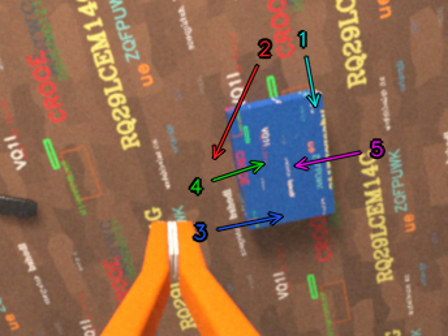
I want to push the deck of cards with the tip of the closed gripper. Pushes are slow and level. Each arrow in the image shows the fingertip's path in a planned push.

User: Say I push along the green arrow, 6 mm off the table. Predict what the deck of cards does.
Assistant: It slides along with almost no turn.
